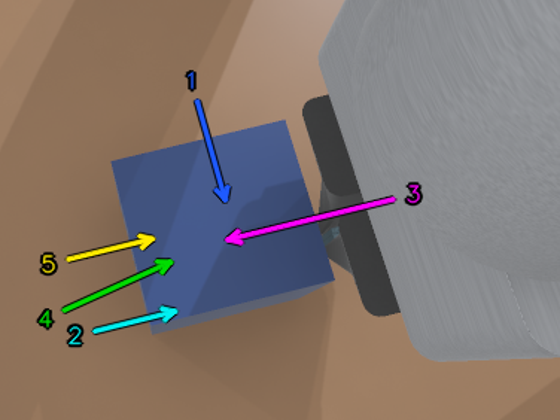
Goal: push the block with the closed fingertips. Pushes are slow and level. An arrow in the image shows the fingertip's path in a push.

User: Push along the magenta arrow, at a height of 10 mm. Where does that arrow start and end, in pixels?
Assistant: From (393, 199) to (228, 239)

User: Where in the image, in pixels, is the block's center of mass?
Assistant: (213, 235)

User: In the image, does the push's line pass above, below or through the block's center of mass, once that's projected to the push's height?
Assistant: Through it

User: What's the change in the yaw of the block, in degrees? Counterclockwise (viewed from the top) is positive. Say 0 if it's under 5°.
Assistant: 0
